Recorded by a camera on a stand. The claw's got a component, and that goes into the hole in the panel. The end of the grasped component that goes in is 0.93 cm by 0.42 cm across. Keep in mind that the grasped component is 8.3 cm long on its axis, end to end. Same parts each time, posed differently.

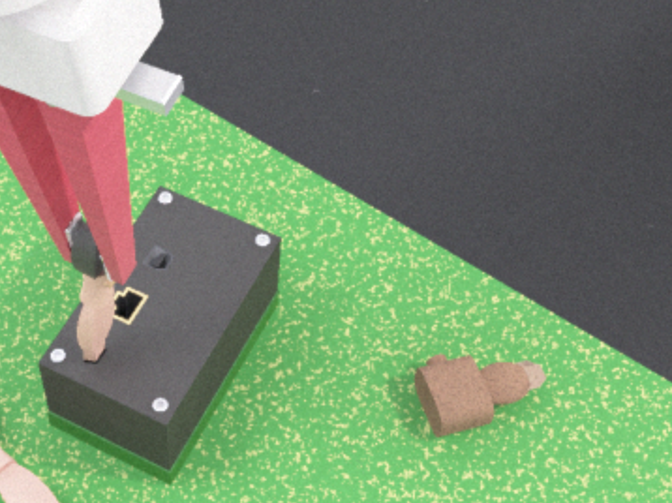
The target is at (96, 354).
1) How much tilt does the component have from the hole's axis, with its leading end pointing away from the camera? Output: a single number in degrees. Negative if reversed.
-1

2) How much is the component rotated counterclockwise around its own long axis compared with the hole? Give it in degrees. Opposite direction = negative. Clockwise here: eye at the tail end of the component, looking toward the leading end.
0

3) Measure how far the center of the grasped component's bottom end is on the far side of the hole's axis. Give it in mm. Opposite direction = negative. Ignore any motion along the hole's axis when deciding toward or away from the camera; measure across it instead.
-1.4

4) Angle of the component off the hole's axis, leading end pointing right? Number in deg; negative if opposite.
-5

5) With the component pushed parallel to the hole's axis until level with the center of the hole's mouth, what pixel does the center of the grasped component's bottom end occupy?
(95, 357)

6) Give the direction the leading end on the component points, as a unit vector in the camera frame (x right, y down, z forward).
[-0.06, 0.59, 0.81]

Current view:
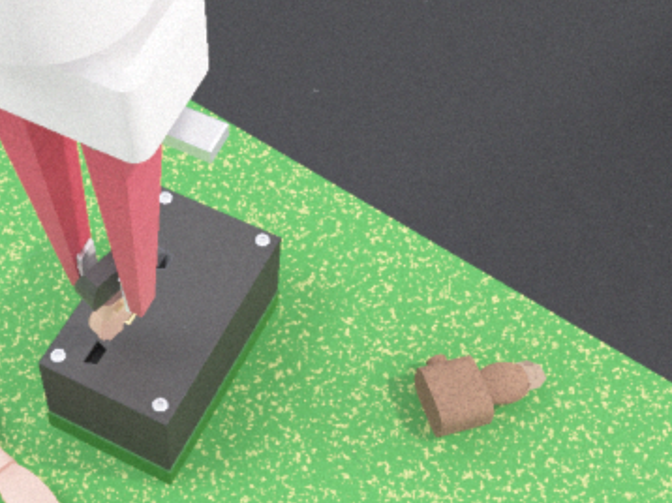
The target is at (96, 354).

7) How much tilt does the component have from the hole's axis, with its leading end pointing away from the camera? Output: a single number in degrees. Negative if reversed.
+17

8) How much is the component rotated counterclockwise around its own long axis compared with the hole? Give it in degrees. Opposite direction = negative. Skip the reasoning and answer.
-18

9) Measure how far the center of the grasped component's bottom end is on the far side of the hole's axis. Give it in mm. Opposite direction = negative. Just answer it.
+4.8

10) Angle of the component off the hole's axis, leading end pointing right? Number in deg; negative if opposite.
0

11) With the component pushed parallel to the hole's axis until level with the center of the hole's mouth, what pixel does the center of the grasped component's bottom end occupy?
(114, 340)

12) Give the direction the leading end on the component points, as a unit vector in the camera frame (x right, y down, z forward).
[-0.02, 0.31, 0.95]

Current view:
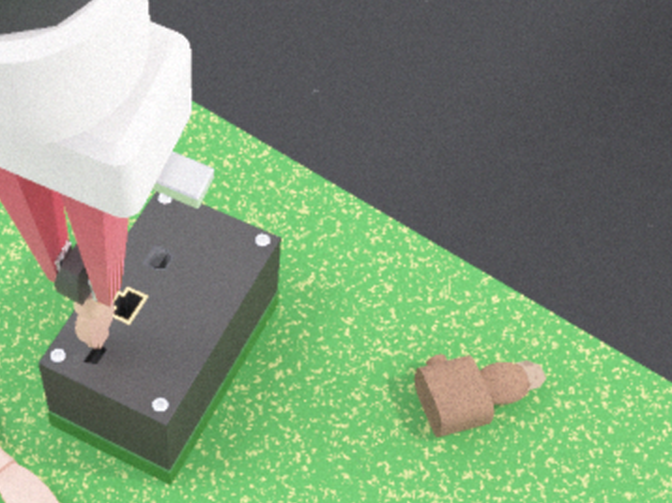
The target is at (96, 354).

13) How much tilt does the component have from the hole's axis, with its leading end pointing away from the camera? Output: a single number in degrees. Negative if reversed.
+12

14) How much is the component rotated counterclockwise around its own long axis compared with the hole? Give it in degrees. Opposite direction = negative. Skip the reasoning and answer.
-1

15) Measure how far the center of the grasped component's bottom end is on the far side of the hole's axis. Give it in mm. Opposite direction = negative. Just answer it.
+2.9

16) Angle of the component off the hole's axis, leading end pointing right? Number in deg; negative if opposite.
+2

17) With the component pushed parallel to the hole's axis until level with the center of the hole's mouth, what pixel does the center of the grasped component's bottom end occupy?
(100, 346)

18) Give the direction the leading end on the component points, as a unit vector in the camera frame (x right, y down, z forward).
[0.03, 0.39, 0.92]

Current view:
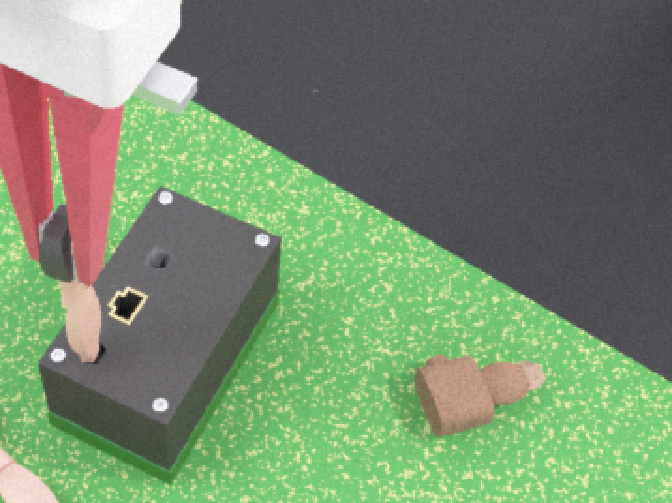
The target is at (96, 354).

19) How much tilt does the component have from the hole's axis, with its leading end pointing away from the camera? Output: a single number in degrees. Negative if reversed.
-1

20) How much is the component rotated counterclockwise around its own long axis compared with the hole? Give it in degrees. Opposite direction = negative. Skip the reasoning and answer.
+9

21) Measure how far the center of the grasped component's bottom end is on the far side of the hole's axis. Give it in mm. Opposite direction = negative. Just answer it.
-0.2

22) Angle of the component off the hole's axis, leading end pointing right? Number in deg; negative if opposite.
+2

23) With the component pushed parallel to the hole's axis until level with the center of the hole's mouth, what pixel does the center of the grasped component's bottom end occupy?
(91, 355)

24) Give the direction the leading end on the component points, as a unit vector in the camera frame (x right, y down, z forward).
[0.07, 0.58, 0.81]

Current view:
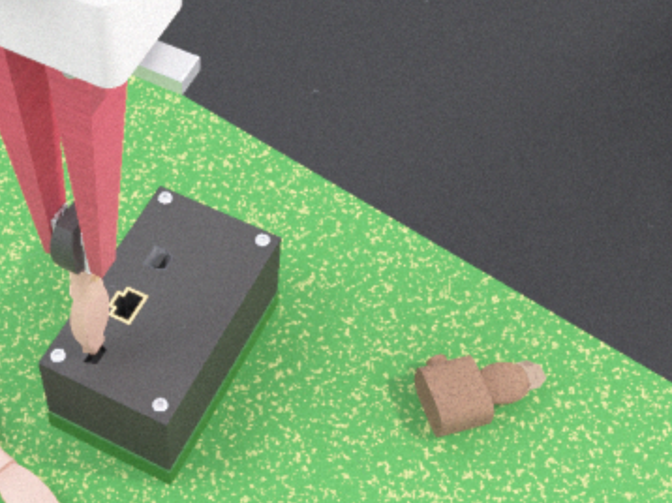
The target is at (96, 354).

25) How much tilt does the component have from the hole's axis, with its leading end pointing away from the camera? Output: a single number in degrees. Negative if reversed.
0

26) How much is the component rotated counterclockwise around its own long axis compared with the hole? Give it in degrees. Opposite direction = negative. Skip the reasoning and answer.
0

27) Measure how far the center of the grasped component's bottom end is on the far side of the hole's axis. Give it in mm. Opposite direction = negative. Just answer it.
0.0

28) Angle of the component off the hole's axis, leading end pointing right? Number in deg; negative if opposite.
0

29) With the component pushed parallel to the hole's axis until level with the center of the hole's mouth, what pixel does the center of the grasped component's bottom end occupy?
(96, 354)

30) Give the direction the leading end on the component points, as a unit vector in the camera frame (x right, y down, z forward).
[0.03, 0.57, 0.82]

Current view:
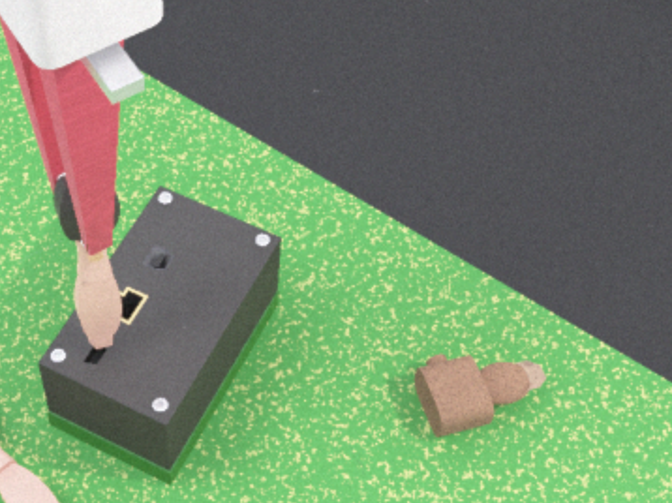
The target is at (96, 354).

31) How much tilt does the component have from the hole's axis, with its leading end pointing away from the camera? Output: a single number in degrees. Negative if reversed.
-10

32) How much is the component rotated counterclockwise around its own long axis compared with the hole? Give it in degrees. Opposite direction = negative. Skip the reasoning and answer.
-43

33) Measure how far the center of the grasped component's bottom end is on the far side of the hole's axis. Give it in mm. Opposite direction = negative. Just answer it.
+1.2

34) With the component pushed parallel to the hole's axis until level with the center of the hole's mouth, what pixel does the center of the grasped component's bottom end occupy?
(103, 350)

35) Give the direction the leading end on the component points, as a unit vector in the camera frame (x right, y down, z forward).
[0.04, 0.70, 0.71]

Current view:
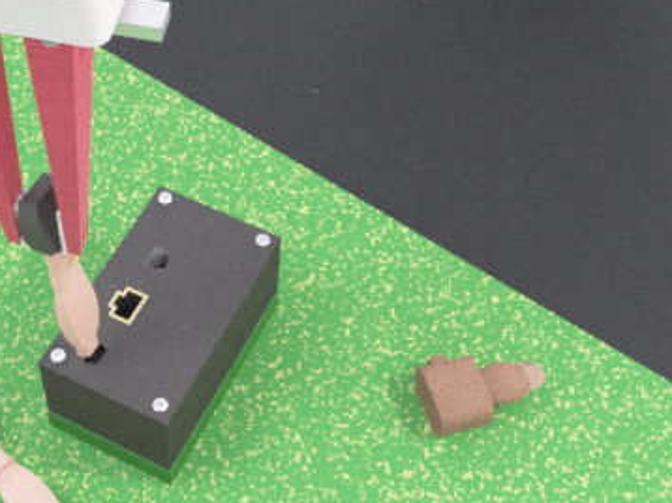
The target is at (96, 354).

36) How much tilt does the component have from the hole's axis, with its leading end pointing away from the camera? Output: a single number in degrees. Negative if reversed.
-9

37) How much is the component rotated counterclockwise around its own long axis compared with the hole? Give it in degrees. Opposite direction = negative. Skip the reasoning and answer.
+1

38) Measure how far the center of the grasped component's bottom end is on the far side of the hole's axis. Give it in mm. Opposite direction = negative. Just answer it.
-2.7

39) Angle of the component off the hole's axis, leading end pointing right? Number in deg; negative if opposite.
+5

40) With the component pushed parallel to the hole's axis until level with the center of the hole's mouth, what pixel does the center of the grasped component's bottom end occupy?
(91, 361)

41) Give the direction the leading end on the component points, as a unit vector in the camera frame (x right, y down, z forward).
[0.15, 0.68, 0.72]
